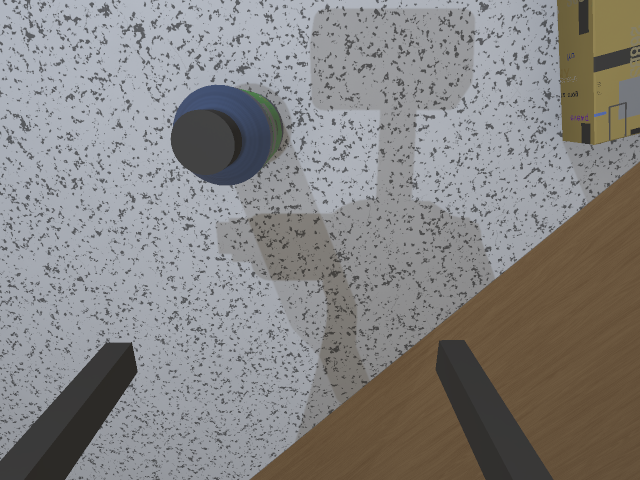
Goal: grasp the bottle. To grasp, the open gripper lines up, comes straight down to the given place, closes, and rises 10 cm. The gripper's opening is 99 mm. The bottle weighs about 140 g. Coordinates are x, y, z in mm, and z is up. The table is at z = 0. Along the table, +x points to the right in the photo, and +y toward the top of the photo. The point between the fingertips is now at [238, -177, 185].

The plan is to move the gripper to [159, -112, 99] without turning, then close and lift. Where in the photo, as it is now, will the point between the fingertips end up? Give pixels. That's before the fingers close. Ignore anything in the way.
[132, 133]

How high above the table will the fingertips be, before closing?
99 mm

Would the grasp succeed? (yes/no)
no
